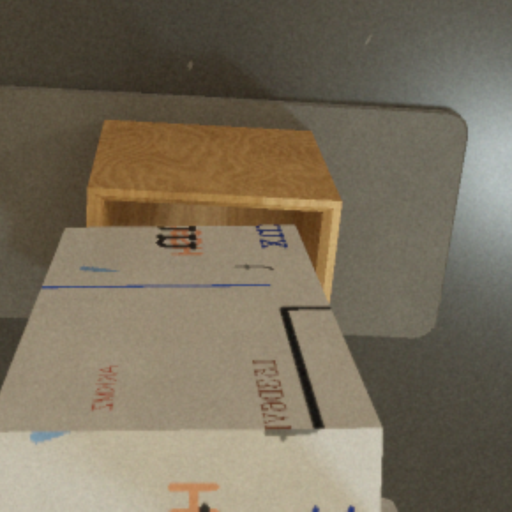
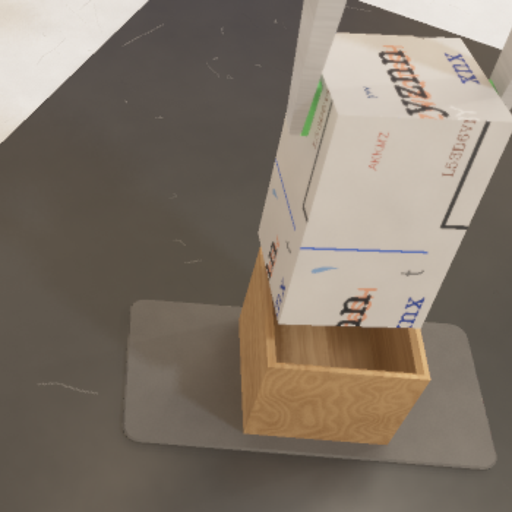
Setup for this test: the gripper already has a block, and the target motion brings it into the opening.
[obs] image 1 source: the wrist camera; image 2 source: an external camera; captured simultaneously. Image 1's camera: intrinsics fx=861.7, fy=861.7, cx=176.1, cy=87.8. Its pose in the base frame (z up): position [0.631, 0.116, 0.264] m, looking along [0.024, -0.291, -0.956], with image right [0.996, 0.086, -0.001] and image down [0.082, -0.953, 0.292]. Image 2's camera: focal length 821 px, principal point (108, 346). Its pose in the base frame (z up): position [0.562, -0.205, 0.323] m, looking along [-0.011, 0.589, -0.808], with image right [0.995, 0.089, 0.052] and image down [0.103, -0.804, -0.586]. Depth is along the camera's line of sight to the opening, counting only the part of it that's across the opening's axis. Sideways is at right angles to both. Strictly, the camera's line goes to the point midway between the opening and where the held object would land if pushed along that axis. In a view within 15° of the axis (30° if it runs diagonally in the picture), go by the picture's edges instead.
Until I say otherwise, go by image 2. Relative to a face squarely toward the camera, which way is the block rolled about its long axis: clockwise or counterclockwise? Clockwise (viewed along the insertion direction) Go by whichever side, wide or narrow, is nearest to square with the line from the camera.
Counterclockwise

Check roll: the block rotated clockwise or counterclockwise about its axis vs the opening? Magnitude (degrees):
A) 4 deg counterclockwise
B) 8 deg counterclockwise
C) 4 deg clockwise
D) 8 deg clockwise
A

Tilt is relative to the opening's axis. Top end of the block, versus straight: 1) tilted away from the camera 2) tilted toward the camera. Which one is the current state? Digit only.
1

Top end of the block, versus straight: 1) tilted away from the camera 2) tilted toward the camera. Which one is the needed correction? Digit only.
2

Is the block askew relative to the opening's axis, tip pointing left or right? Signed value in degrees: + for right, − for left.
3

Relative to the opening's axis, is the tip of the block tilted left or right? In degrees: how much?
Right, 3 deg
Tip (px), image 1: (181, 334)
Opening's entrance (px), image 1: (206, 306)
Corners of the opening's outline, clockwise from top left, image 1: (103, 203), (324, 215), (302, 402), (96, 392)
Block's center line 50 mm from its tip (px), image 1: (183, 463)
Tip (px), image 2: (335, 278)
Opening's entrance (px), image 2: (340, 309)
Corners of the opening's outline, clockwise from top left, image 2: (270, 254), (398, 264), (418, 370), (277, 359)
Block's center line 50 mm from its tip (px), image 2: (373, 165)
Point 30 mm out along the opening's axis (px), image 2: (364, 258)
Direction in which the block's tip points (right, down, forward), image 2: [-0.05, 0.69, 0.72]
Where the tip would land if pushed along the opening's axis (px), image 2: (324, 304)
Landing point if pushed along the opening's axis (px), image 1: (181, 298)

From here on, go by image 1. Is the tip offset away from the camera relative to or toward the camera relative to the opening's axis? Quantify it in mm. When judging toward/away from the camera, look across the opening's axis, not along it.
Toward, 2.6 mm

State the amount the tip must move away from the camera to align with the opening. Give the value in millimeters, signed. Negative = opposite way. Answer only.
2.6

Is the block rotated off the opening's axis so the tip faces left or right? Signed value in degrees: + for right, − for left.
0
